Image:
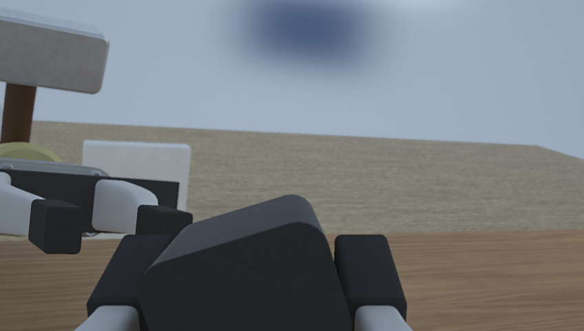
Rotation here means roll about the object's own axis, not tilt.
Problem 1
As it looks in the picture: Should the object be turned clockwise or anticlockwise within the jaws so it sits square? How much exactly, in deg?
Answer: 16.7° clockwise
